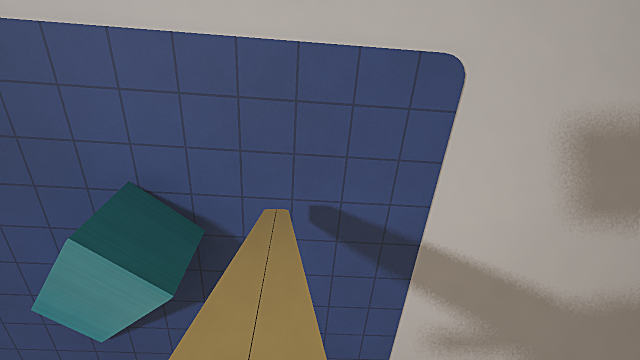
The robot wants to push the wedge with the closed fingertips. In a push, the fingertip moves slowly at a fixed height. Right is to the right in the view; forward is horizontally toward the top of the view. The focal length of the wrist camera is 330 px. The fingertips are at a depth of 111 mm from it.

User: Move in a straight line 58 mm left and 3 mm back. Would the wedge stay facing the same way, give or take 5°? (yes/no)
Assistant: no

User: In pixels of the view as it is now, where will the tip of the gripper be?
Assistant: (106, 225)

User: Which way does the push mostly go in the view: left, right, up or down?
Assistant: left

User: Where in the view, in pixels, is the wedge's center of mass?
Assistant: (114, 273)

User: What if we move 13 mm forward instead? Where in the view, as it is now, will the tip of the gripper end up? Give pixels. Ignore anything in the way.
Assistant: (274, 182)
